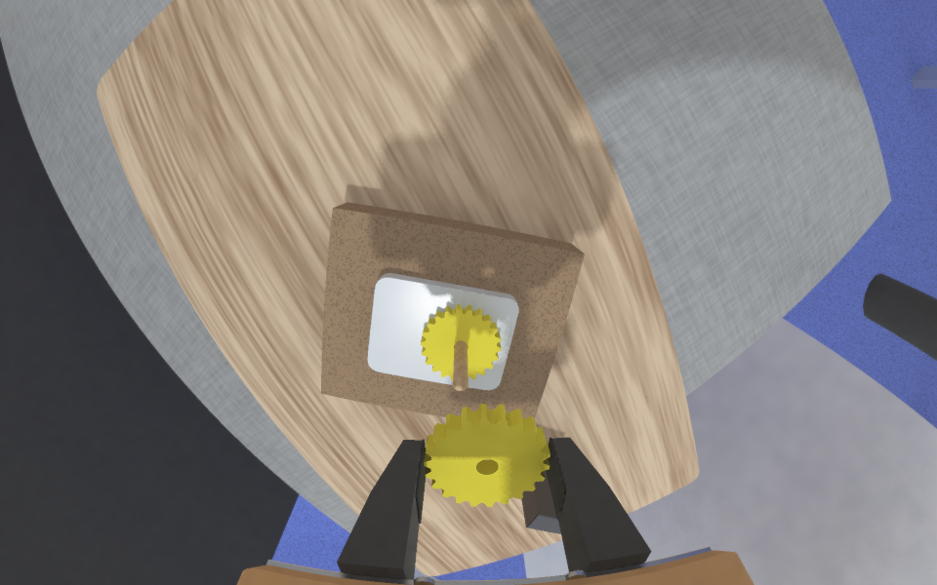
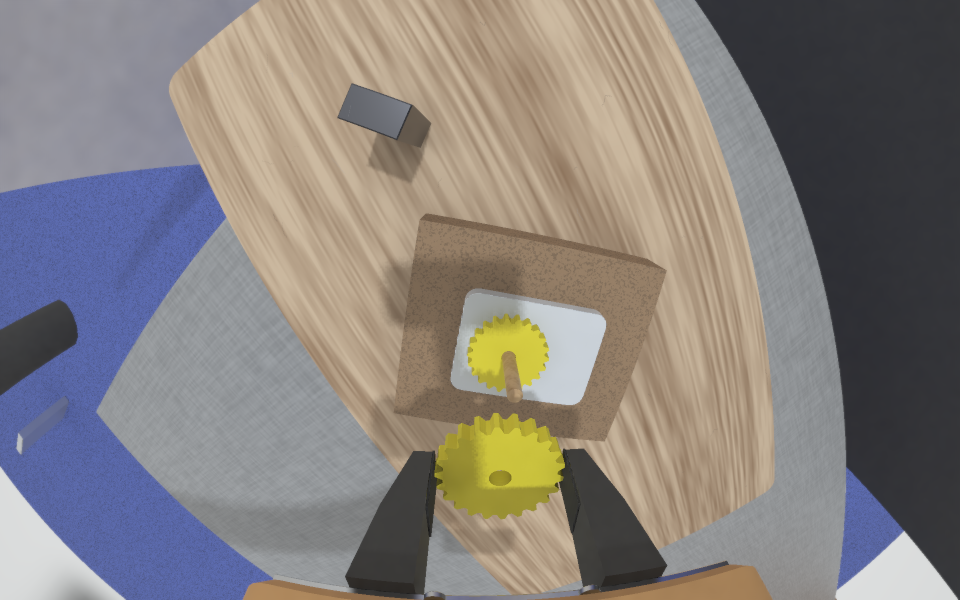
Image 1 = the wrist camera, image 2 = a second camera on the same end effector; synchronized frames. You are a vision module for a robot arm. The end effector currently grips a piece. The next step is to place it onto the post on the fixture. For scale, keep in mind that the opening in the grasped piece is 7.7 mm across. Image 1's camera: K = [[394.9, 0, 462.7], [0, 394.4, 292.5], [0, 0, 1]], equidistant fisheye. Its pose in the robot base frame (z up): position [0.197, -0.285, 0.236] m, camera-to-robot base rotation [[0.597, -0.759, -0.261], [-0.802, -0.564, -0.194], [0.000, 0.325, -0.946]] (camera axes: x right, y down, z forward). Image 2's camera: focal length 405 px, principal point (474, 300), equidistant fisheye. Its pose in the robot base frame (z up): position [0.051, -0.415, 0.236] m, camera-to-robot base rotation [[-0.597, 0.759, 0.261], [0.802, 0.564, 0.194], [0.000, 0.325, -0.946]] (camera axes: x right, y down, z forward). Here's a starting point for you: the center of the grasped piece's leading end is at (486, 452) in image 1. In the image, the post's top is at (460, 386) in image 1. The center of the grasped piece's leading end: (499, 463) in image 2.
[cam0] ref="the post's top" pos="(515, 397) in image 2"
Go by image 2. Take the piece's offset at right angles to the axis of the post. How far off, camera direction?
2.0 mm too close to the camera.

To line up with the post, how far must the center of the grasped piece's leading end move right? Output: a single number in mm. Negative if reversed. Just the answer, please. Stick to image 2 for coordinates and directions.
9.3

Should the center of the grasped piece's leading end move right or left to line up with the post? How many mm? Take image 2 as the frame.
right, 9.3 mm

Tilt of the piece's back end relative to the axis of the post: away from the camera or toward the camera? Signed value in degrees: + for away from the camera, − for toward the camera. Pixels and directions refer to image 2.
0
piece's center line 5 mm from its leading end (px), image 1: (486, 461)
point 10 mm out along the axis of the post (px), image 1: (460, 398)
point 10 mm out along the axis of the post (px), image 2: (517, 410)
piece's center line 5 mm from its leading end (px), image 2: (499, 472)
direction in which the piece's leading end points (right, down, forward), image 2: [0.00, -0.33, 0.95]
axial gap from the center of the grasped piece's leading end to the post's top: 44.2 mm
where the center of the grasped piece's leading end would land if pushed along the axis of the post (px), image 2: (493, 396)
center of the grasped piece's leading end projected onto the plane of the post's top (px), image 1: (481, 387)
